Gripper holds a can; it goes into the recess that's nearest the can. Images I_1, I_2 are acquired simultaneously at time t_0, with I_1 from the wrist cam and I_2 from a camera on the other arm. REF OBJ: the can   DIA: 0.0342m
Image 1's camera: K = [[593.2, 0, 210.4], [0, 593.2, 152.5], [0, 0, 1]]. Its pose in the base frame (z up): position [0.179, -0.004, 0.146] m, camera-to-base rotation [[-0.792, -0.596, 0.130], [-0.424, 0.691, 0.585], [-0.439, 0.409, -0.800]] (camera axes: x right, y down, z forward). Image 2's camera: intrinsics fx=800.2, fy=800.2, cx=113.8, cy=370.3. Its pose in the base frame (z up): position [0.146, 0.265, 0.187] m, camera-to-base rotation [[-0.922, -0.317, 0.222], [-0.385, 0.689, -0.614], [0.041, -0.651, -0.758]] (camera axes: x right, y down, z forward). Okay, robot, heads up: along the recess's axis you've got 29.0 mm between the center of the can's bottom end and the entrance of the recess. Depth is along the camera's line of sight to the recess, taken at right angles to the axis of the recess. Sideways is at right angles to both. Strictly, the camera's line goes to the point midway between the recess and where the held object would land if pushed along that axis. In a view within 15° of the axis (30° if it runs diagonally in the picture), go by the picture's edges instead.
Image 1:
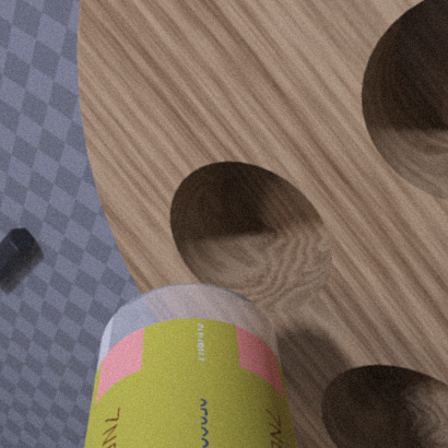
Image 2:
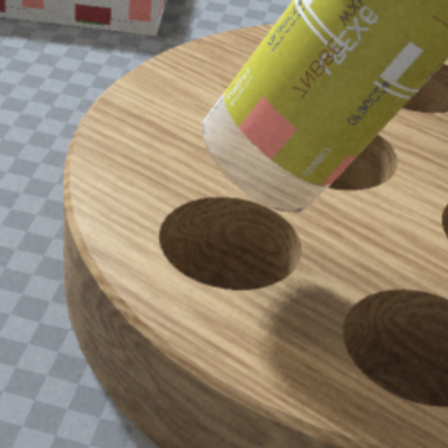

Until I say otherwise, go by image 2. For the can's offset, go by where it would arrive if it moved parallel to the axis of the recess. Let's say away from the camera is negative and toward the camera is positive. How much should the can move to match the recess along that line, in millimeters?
-5.9 mm

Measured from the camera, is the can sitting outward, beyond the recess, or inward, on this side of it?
Inward

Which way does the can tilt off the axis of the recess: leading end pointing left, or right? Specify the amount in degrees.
27° left

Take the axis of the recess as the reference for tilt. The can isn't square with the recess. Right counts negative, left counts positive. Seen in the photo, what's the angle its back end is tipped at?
-27°

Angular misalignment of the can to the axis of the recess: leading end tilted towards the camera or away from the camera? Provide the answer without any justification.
towards

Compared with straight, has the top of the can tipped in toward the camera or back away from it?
It has tipped 9 degrees back away from the camera.

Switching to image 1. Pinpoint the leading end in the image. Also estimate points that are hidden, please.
(189, 344)

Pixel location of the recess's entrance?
(246, 240)

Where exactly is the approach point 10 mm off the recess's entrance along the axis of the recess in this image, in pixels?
(228, 264)

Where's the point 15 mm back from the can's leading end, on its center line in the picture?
(190, 407)

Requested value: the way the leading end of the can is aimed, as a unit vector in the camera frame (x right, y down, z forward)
[-0.04, -0.46, 0.89]

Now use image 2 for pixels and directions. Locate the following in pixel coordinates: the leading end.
(252, 168)

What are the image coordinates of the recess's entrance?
(230, 240)

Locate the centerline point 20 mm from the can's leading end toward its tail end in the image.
(305, 105)

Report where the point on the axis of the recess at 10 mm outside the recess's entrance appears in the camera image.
(235, 212)

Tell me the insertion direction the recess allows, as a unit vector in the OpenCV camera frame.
[-0.04, 0.65, 0.76]

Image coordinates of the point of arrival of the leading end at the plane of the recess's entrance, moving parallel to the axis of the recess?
(235, 255)

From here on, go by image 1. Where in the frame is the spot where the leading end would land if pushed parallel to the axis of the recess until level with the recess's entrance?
(246, 262)

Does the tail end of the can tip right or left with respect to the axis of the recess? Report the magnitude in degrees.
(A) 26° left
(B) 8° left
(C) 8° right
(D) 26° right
D

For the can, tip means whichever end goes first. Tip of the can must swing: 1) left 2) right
2
